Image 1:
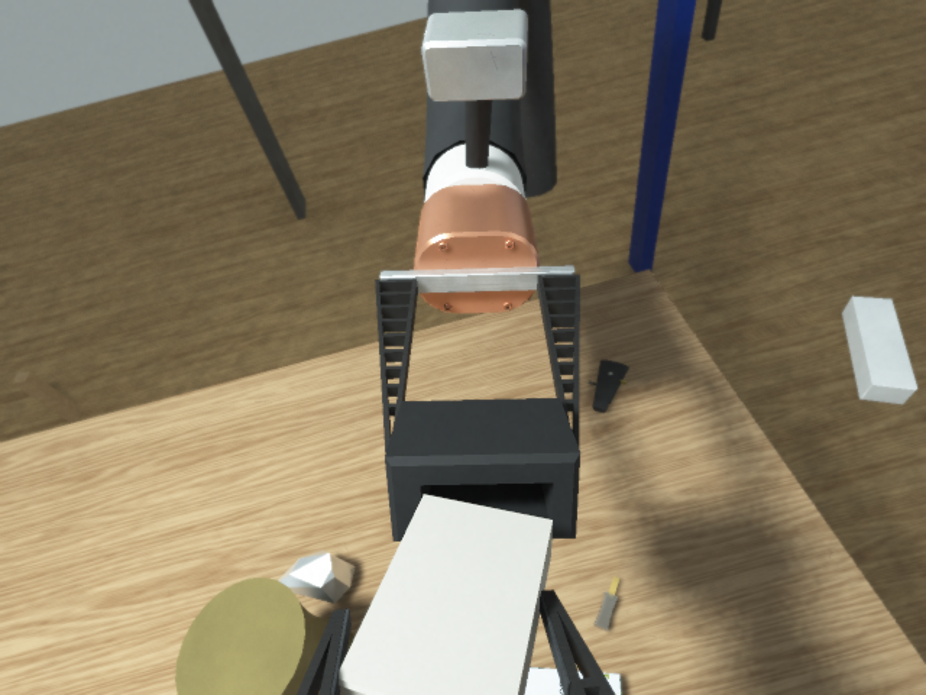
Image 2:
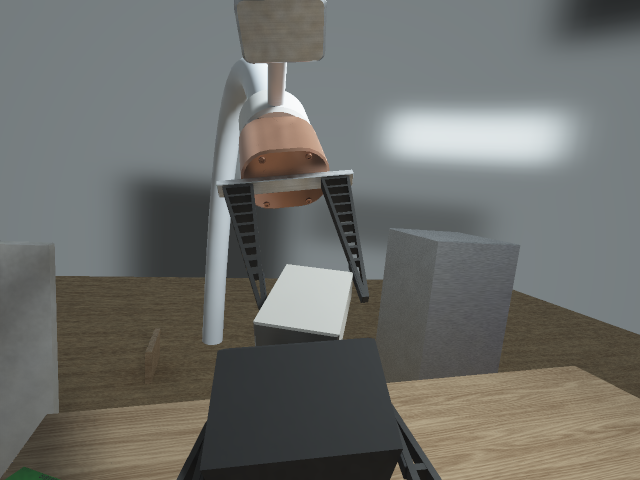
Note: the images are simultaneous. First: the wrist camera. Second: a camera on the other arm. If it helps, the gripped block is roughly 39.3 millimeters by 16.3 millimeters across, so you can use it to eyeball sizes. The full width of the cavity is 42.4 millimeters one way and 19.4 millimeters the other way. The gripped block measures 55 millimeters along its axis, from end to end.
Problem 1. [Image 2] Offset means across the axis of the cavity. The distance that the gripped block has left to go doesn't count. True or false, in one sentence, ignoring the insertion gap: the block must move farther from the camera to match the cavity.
True, it must move farther from the camera.
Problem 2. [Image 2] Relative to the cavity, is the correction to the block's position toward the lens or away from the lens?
Away from the lens
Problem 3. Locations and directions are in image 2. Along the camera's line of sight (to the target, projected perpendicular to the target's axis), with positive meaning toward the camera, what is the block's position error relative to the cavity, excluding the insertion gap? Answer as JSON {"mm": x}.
{"mm": 2.7}
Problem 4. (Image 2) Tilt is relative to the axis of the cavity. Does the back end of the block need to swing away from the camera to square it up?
No
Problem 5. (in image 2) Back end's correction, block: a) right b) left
b
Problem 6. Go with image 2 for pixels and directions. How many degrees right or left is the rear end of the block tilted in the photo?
17.0° right.
